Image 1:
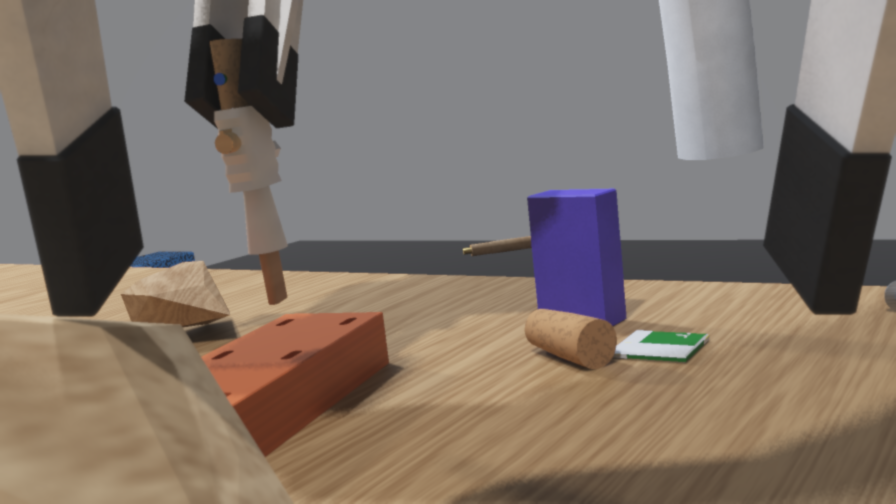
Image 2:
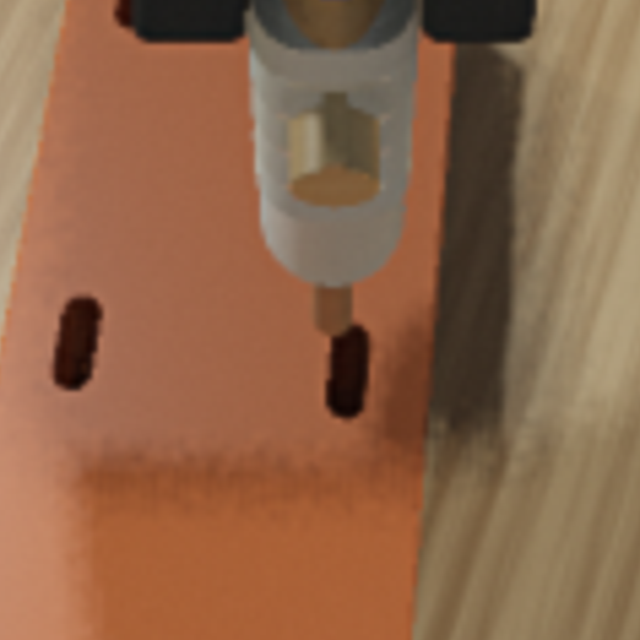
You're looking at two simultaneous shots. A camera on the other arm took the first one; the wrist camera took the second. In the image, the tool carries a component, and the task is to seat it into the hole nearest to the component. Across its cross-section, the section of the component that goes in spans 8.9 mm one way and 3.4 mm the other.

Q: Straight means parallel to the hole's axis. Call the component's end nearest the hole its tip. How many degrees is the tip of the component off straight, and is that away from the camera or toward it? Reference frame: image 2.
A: 2°, away from the camera
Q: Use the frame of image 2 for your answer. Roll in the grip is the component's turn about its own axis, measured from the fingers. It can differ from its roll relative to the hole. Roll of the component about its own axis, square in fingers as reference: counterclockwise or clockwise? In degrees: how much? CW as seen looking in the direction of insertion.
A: 0°
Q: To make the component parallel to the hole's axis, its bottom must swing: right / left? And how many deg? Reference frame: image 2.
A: left, 2°
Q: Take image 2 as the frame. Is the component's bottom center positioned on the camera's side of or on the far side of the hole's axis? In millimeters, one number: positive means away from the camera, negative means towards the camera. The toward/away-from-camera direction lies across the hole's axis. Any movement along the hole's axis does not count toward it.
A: 0.3
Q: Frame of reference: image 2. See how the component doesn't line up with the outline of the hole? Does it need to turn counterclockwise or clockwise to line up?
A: clockwise
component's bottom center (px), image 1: (278, 301)
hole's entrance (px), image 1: (291, 354)
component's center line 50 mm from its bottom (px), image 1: (245, 134)
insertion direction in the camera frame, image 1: [0.11, 0.98, 0.17]
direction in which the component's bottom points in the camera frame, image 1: [0.15, 0.97, 0.20]
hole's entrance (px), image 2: (348, 370)
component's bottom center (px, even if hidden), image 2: (332, 287)
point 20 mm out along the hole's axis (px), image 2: (357, 276)
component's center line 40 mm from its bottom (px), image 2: (333, 63)
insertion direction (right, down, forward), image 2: [-0.03, 0.57, 0.82]
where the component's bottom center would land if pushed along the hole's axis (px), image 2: (326, 364)
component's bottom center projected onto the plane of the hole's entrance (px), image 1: (286, 354)
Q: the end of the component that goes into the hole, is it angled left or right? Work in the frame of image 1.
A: right
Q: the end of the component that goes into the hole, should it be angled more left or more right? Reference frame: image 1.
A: left
